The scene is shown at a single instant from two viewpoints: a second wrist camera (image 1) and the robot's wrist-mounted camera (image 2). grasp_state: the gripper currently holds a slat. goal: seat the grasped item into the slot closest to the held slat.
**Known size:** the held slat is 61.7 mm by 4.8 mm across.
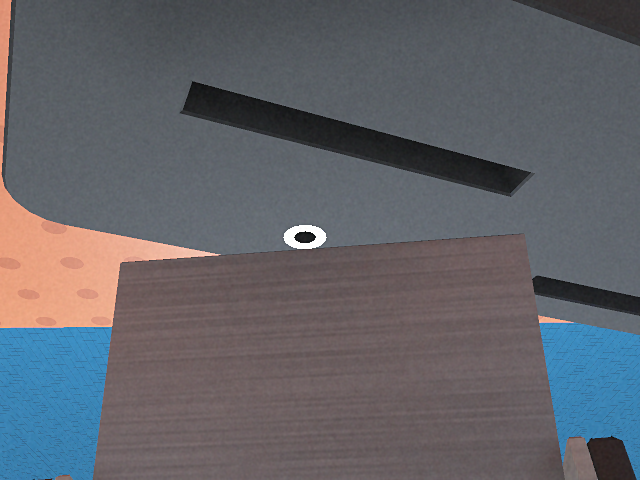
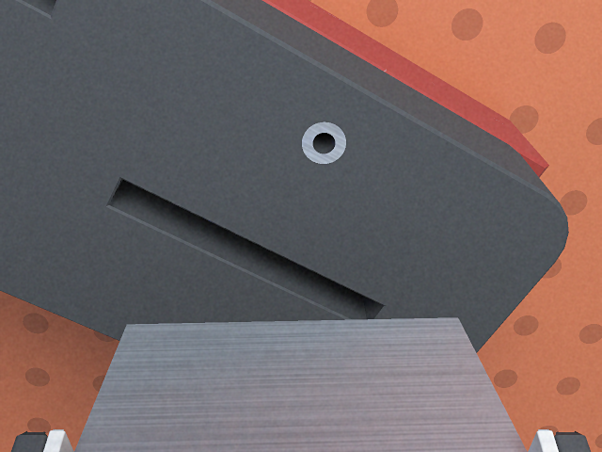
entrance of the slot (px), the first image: (368, 145)
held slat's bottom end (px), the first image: (318, 254)
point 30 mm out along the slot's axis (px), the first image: (379, 295)
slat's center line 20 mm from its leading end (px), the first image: (319, 381)
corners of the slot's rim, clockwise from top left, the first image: (192, 83), (531, 174), (510, 195), (182, 111)
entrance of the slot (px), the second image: (252, 258)
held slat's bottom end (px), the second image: (293, 331)
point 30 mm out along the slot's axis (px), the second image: (243, 345)
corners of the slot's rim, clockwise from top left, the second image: (121, 179), (384, 306), (368, 328), (108, 205)
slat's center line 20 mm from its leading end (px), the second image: (297, 395)
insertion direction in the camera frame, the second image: [-0.01, -0.47, 0.88]
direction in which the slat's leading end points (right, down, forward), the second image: [-0.04, -0.36, 0.93]
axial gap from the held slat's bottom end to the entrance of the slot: 23.1 mm
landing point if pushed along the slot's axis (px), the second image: (293, 267)
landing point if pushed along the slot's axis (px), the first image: (315, 141)

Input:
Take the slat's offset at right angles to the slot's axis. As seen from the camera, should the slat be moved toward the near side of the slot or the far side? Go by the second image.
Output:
near

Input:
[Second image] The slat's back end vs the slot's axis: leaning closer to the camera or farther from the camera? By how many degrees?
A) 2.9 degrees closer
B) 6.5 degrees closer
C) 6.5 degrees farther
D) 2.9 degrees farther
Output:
B

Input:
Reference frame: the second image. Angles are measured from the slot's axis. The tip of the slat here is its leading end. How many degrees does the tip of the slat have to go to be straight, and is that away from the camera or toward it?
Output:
6.5°, toward the camera

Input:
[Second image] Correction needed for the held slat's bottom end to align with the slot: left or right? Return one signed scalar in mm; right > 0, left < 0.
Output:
-9.1

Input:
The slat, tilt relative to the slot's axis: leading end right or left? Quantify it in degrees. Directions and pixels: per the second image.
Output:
1.0 degrees left

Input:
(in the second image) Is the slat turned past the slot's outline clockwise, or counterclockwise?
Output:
counterclockwise

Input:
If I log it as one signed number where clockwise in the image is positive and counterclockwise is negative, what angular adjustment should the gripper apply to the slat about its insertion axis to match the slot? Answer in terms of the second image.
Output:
29.8°

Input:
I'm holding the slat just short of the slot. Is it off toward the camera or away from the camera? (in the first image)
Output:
It's off toward the camera.

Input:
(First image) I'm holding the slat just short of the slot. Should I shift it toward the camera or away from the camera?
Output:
I should shift it away from the camera.
